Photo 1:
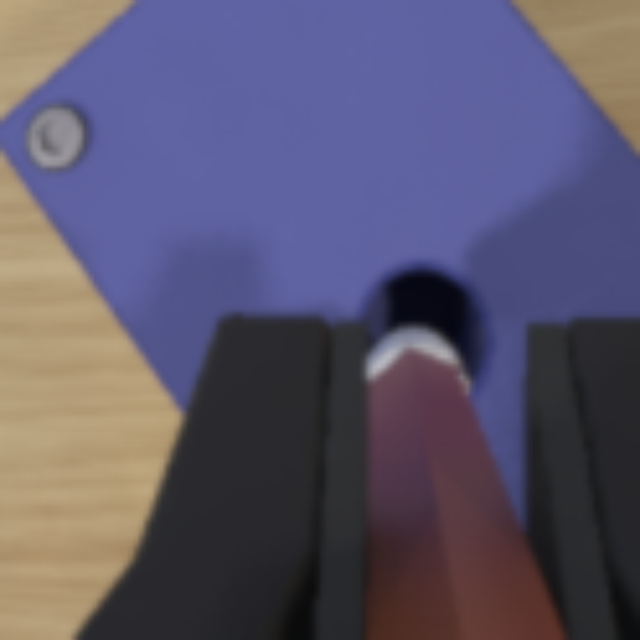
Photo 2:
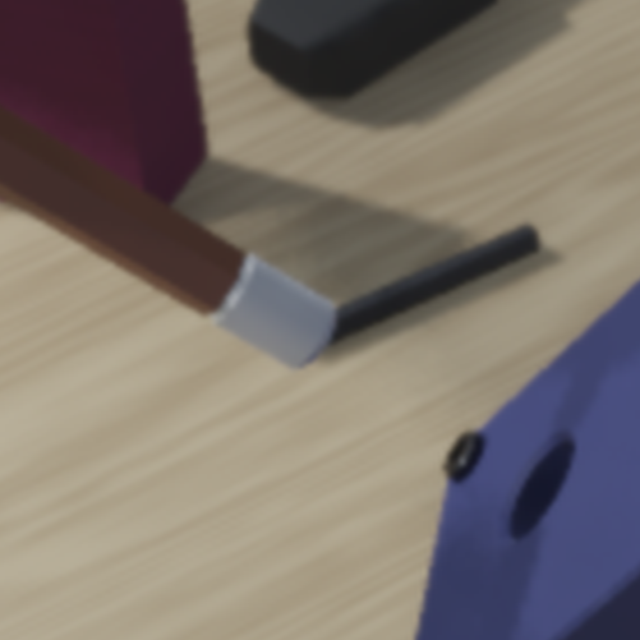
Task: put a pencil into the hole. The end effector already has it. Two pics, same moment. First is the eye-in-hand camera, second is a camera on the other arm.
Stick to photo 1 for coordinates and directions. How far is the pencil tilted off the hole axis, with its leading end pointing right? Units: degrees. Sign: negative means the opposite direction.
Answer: -0.3
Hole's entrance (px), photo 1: x=423, y=340
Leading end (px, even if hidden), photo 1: x=413, y=385
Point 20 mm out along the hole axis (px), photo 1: x=428, y=365
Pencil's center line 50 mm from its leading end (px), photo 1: x=435, y=501
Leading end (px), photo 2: x=319, y=340
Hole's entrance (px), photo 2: x=536, y=486
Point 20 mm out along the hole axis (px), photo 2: x=390, y=399
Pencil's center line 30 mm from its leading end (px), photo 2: x=83, y=201
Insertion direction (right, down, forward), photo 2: [0.79, 0.52, 0.33]
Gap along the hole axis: 30.3 mm
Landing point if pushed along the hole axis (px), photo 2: x=542, y=474
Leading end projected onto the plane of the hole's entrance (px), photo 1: x=407, y=344
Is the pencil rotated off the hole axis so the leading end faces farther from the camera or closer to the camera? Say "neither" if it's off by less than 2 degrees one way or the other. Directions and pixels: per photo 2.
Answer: neither
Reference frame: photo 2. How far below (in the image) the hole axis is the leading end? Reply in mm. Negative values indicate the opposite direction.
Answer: -1.5
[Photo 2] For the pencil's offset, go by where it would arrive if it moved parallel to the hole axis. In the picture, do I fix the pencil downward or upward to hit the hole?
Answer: Fix it downward in the picture.
